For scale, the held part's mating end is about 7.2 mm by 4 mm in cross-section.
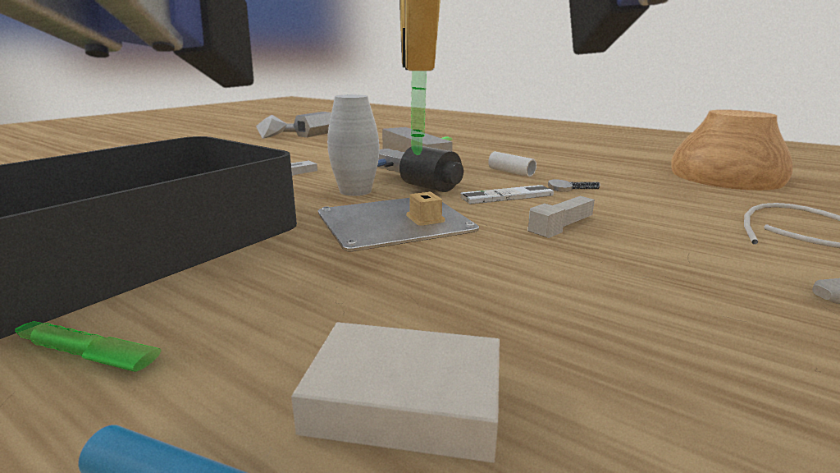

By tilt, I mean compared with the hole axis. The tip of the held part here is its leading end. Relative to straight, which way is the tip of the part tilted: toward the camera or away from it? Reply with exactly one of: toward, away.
away

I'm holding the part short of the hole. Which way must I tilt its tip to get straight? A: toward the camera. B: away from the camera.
A

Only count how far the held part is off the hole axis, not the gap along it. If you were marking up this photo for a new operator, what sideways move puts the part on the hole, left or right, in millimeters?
Right, 6 mm

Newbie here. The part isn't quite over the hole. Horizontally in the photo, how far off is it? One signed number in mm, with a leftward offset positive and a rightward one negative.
+6 mm
